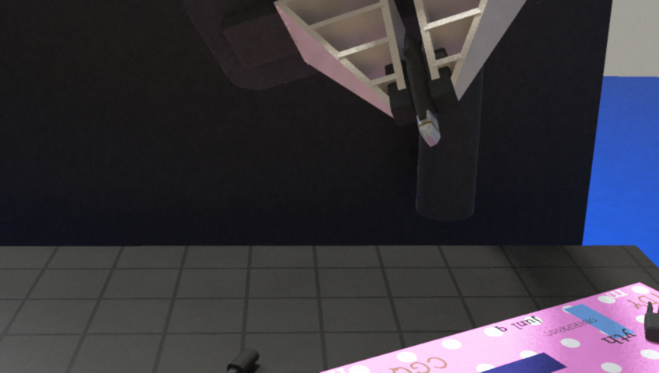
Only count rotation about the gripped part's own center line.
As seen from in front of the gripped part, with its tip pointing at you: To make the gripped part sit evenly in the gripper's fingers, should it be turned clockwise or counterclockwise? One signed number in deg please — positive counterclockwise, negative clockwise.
-12
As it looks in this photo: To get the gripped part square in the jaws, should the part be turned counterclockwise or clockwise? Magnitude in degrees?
12 degrees clockwise
